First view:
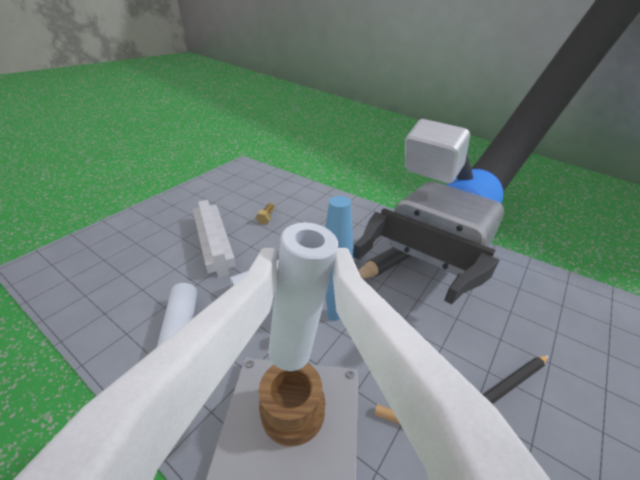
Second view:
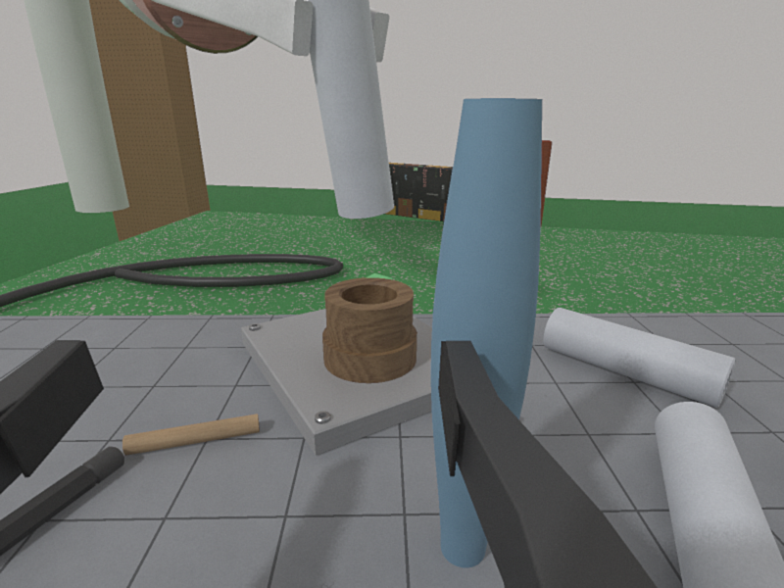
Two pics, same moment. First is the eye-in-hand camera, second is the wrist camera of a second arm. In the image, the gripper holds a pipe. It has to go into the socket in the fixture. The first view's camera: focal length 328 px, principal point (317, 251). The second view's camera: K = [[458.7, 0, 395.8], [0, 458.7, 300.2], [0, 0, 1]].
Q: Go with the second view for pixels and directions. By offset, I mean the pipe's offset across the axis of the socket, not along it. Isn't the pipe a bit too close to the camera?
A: Yes
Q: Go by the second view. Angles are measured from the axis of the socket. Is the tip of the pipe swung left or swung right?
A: It's swung right.
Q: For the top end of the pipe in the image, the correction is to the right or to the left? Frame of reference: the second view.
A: right
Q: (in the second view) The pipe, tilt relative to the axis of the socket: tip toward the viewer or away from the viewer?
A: away
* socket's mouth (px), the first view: (290, 387)
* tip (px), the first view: (289, 351)
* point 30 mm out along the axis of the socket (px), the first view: (287, 357)
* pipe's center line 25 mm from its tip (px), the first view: (295, 320)
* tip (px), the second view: (366, 209)
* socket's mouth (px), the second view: (369, 292)
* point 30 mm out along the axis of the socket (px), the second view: (368, 219)
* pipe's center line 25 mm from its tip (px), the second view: (355, 140)
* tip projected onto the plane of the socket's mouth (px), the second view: (367, 293)
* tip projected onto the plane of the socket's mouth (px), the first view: (292, 386)
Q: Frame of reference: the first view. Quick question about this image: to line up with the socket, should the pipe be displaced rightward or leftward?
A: It should be displaced leftward.
